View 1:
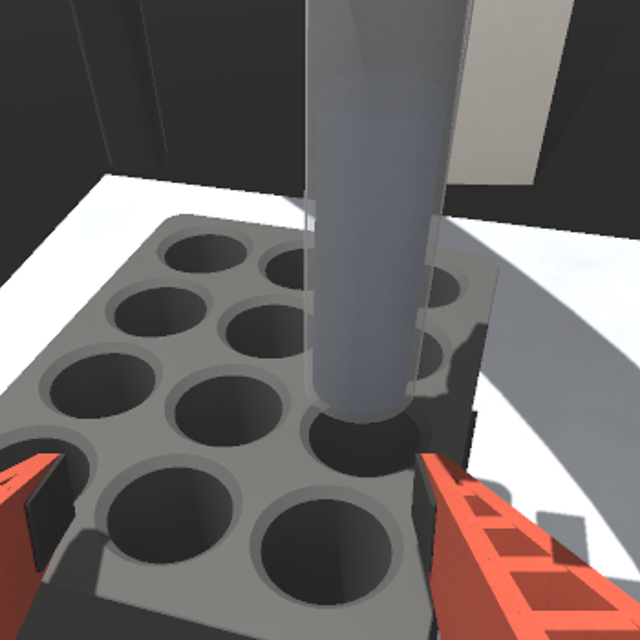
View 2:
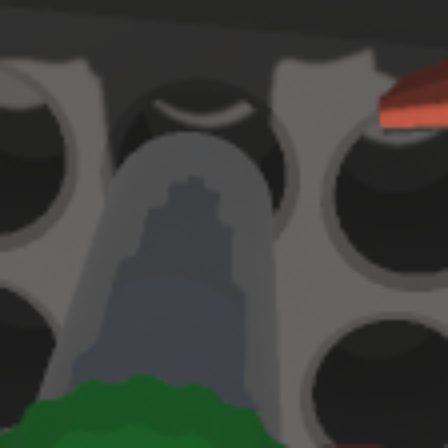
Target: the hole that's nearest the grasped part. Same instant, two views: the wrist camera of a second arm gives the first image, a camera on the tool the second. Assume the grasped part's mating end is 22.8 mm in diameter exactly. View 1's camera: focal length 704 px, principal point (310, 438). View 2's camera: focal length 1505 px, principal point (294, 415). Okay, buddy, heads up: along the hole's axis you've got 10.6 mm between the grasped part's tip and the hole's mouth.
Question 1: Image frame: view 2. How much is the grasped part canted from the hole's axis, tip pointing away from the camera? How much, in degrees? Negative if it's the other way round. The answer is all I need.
+1

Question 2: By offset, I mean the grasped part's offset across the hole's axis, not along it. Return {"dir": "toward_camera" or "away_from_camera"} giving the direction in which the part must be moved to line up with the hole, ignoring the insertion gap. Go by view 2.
{"dir": "toward_camera"}

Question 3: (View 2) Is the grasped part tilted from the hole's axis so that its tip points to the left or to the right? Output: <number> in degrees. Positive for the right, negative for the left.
-1
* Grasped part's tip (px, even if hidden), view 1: (359, 388)
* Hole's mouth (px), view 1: (365, 429)
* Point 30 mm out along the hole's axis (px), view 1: (373, 312)
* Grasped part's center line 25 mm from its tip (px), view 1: (367, 284)
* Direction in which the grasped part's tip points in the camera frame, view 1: [-0.01, 0.70, 0.71]
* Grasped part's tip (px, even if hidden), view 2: (190, 212)
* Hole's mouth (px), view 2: (200, 178)
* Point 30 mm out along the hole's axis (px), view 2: (186, 242)
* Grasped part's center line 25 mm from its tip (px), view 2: (182, 268)
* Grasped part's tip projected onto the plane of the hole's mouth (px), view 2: (194, 191)
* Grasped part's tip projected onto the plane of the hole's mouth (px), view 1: (356, 425)

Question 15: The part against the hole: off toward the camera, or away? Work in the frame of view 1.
away
